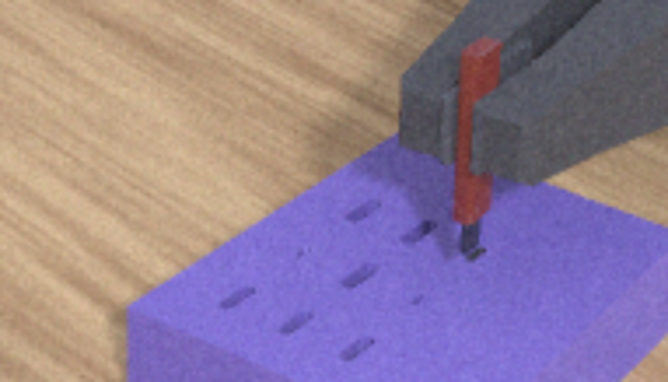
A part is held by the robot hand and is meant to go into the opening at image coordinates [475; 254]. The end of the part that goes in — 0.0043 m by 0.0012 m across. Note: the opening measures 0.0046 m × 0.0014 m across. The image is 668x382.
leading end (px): (469, 248)
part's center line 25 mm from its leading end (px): (479, 81)
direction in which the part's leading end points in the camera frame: [-0.07, 0.88, 0.47]
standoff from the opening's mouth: 6.2 mm
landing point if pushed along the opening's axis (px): (465, 286)
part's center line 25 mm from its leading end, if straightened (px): (486, 84)
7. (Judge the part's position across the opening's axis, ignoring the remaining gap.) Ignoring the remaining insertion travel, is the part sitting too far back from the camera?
No.
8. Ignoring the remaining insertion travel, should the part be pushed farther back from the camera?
Yes.
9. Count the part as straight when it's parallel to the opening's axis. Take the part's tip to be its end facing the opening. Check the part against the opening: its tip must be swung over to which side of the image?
Left
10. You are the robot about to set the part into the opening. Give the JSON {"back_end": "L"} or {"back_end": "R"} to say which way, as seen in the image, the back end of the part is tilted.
{"back_end": "L"}
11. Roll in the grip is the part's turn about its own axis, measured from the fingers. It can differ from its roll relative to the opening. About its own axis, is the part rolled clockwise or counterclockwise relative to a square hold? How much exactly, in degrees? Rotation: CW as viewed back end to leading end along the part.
Can't tell exactly from this view: somewhere between 27 degrees clockwise and 25 degrees counterclockwise. I'd look again from closer, or from another side.
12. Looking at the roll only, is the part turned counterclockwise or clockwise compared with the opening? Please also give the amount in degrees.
Can't tell exactly from this view: probably between 29 degrees clockwise and 23 degrees counterclockwise. A closer look or another angle would help.
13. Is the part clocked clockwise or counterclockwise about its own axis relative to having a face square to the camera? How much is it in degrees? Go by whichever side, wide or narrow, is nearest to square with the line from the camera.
Hard to tell from this view: somewhere between 51 degrees clockwise and 1 degree counterclockwise. I'd look again from closer, or from another side.
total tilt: 2 degrees
